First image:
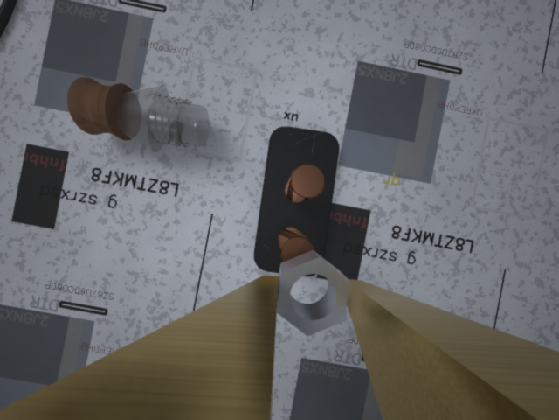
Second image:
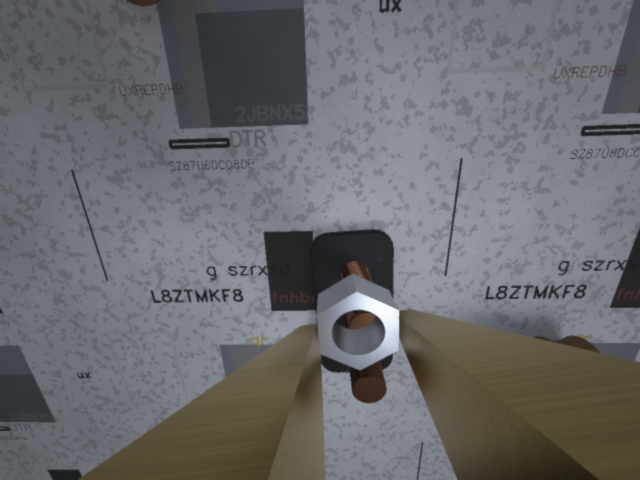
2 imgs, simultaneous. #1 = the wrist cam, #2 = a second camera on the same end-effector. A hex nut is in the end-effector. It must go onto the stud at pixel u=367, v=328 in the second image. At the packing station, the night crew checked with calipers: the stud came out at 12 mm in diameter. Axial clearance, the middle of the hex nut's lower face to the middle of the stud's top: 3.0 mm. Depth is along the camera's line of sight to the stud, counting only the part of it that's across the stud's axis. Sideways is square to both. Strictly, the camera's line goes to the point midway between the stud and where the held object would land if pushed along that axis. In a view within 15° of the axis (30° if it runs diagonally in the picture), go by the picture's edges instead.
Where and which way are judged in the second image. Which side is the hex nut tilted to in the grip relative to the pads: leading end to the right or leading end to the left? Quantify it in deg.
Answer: Right, 1.7°
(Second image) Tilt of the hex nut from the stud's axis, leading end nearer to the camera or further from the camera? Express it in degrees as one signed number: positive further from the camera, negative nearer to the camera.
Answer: 1.1
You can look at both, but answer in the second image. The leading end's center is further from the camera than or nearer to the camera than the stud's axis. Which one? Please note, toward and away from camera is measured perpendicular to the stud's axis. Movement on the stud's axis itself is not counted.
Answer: Nearer
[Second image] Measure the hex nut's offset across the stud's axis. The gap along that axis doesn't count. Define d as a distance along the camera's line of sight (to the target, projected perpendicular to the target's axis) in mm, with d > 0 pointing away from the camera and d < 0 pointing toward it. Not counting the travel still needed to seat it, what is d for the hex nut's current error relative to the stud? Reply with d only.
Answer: -9.3
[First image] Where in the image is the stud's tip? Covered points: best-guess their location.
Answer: (298, 253)
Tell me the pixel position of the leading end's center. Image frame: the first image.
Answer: (307, 283)
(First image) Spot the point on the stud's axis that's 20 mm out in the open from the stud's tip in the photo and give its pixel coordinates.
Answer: (306, 269)
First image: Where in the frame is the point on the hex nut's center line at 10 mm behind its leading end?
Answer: (313, 296)
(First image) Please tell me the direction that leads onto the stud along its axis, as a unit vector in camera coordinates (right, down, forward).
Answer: [-0.02, 0.00, 1.00]
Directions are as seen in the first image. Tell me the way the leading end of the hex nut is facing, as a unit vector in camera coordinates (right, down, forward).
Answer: [-0.02, -0.02, 1.00]
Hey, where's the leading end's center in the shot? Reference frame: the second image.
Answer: (354, 309)
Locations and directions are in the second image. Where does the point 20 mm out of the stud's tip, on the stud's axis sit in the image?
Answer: (381, 385)
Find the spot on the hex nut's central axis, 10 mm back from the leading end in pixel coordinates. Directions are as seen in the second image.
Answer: (358, 332)
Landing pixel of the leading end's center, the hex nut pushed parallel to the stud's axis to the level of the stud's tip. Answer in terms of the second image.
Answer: (352, 303)
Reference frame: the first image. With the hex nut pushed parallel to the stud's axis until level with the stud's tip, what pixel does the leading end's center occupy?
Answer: (306, 280)
